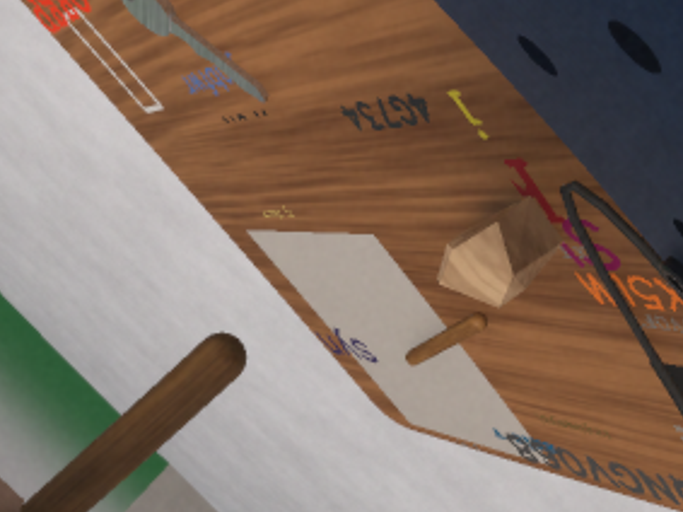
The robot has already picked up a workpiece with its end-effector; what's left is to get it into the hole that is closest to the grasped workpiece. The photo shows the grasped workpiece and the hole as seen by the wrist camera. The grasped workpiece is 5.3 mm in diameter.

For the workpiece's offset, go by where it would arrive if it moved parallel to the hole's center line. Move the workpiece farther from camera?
No

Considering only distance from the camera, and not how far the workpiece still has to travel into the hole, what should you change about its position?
Move it closer to the camera

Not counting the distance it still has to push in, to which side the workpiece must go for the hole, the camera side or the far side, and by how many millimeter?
To the camera side, 3.2 mm.
